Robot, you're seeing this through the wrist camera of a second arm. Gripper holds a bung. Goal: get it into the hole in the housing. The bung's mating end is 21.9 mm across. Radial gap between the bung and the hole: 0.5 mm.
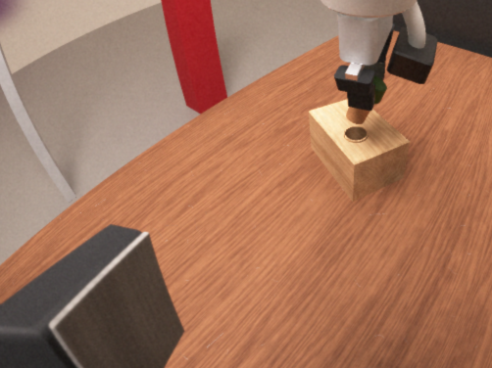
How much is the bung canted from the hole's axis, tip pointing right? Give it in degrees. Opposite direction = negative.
-19
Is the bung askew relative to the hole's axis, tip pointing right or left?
left
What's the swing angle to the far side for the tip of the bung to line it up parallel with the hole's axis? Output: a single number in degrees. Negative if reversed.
3
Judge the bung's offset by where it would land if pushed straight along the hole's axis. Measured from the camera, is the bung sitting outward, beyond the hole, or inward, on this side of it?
Inward
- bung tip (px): [354, 118]
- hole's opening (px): [355, 133]
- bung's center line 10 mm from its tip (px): [358, 110]
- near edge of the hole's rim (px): [355, 140]
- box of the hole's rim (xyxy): [344, 126, 366, 140]
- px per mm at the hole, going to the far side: 0.6
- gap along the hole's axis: 21.8 mm
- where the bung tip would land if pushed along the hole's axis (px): [354, 135]
